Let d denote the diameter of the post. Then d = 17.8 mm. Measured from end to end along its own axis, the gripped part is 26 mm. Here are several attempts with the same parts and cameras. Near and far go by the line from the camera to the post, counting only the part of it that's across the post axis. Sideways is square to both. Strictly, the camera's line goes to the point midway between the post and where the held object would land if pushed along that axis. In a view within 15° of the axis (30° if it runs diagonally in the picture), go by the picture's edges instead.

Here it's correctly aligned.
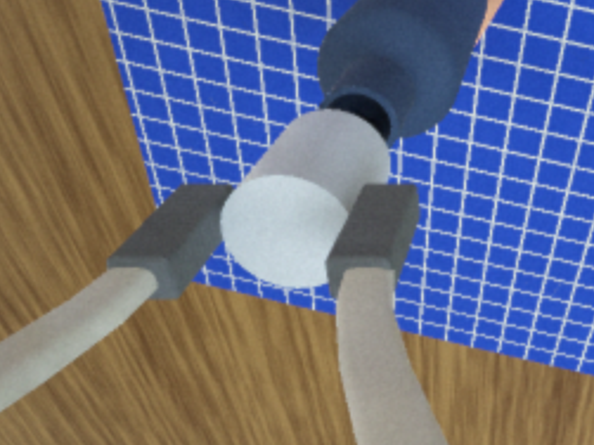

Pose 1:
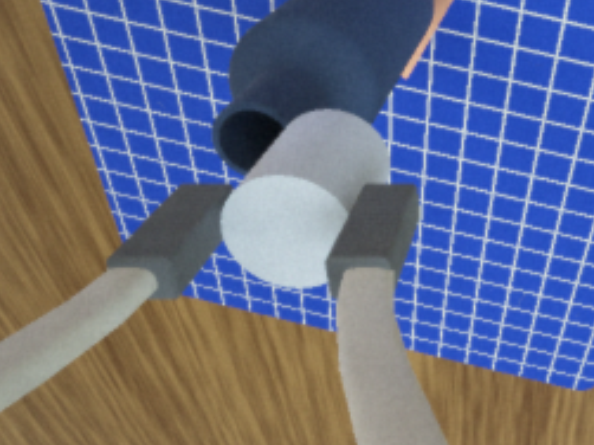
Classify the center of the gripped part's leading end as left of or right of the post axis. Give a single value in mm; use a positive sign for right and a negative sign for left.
+14.2

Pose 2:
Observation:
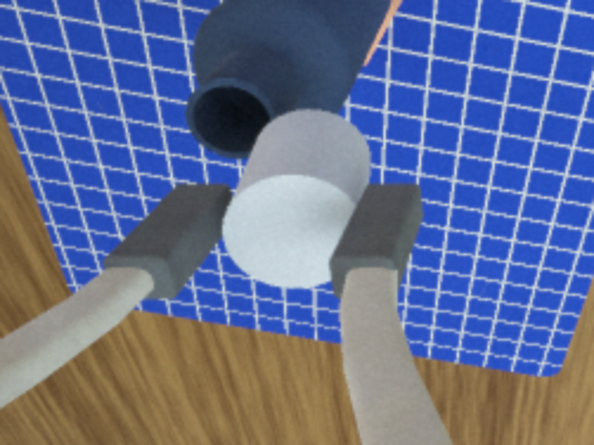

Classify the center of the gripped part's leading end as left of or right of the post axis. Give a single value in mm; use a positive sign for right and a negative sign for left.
+16.7

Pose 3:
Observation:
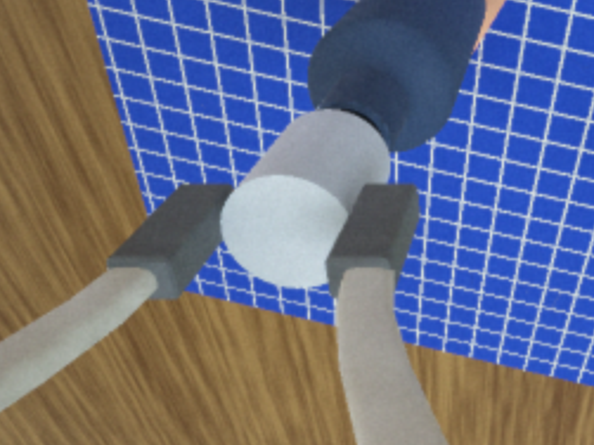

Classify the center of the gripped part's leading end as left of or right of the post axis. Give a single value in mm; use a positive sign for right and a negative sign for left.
-0.1

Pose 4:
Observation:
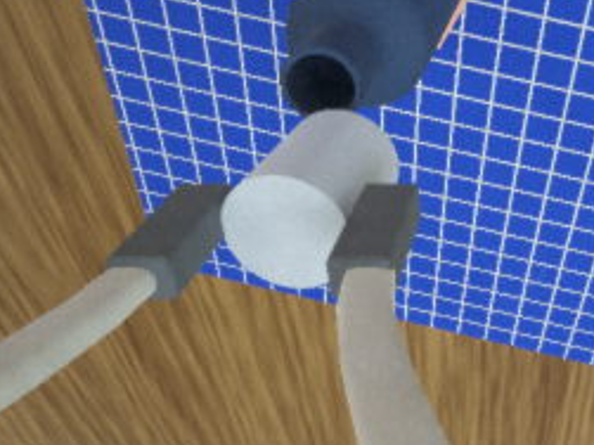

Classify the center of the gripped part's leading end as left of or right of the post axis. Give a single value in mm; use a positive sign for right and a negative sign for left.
+8.9

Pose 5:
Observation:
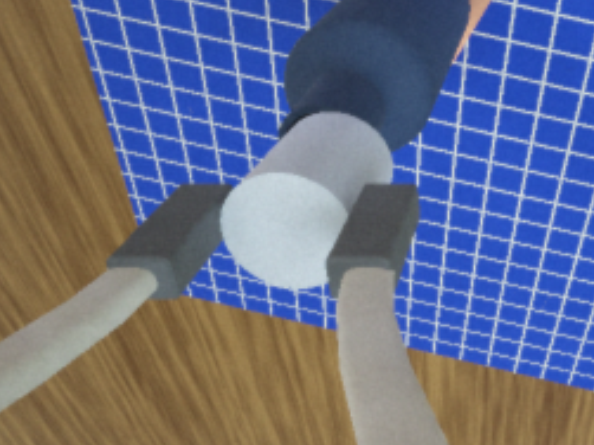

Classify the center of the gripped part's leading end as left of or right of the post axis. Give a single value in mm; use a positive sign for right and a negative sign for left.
+4.7

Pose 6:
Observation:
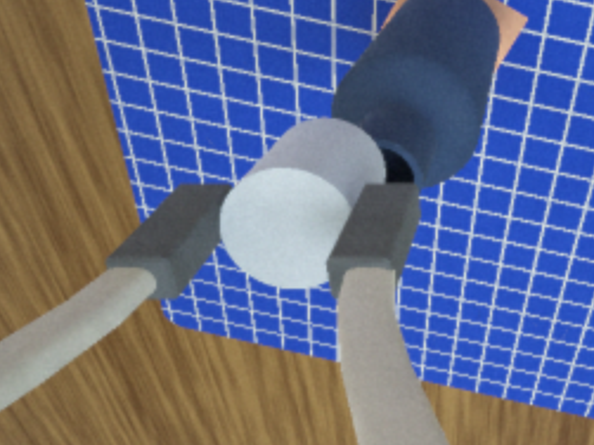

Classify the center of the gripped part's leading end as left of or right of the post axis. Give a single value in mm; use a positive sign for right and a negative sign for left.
-9.3

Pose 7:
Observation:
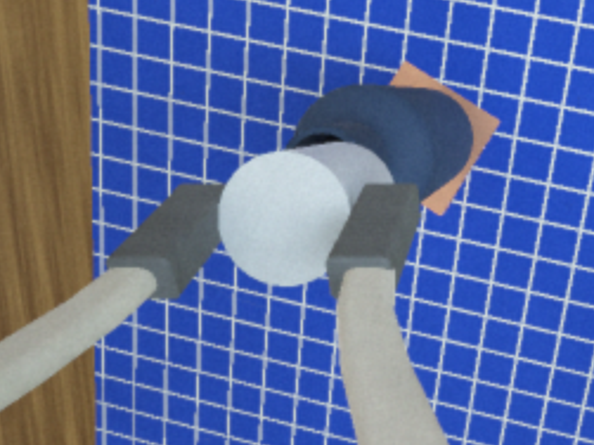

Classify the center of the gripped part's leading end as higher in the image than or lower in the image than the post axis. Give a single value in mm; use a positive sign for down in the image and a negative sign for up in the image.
+6.9
